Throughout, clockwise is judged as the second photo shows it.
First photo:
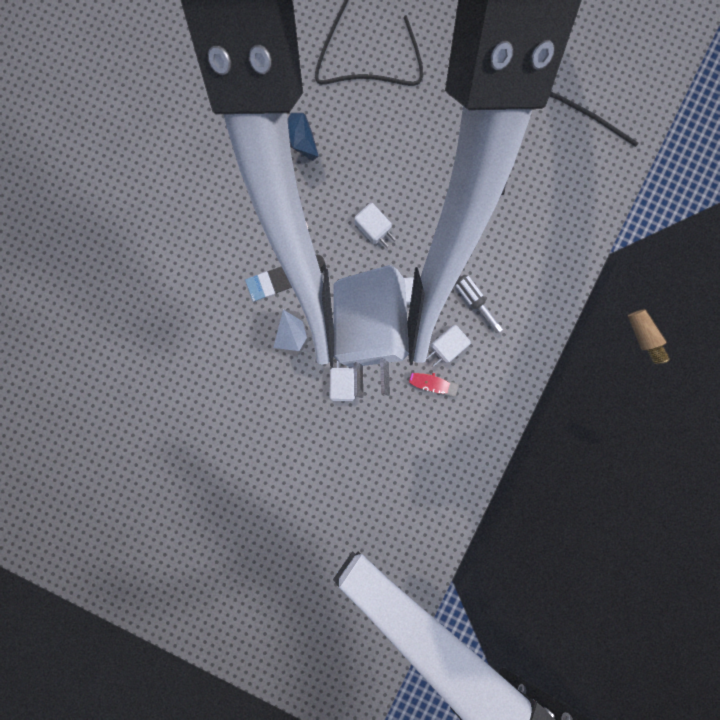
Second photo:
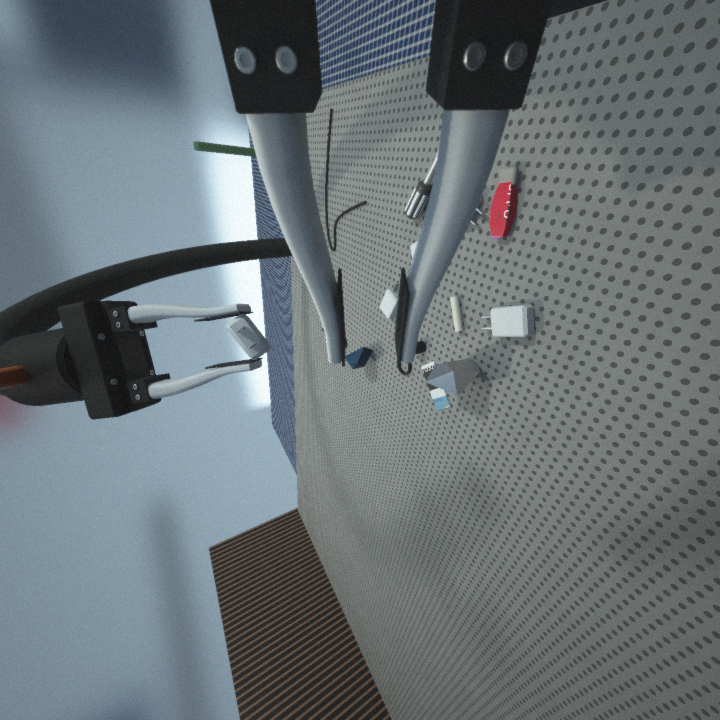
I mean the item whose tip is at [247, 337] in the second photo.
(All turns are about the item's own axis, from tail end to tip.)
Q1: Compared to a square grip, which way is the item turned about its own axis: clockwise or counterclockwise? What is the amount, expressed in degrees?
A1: Counterclockwise, 26°
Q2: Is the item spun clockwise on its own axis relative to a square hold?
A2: No
